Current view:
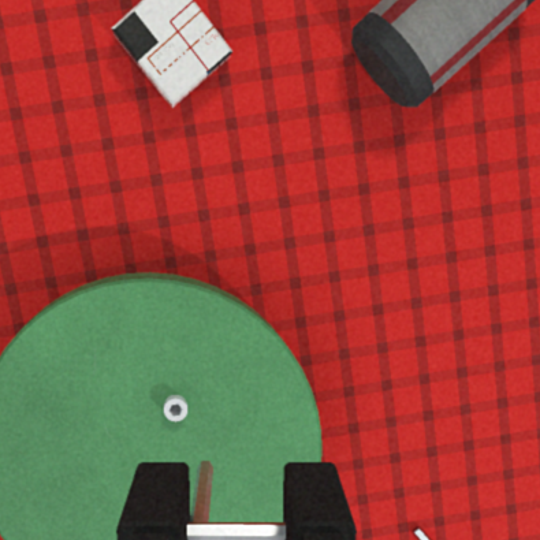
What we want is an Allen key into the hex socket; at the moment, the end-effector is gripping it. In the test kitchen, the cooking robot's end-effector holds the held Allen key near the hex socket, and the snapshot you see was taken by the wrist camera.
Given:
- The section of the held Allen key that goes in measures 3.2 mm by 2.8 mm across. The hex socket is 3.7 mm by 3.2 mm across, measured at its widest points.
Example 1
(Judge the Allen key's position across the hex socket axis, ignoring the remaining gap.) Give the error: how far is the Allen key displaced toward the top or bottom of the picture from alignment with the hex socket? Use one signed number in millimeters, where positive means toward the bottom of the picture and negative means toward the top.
-3.3 mm
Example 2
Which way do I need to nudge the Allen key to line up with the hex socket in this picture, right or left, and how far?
Left, 5.4 mm
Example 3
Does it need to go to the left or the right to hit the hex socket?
left
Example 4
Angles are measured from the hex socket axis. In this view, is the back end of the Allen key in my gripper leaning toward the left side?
Yes
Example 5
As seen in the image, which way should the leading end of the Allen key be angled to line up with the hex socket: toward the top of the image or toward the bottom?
top
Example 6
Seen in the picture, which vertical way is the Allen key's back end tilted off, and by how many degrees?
Up, 2°
